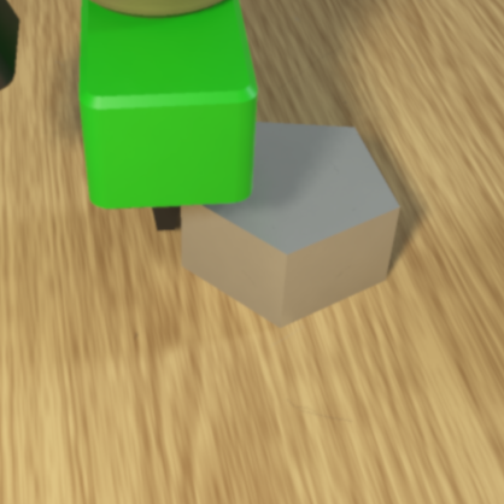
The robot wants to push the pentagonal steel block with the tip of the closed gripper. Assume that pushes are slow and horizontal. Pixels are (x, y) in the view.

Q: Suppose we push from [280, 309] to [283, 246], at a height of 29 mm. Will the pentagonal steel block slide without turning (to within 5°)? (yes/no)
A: yes
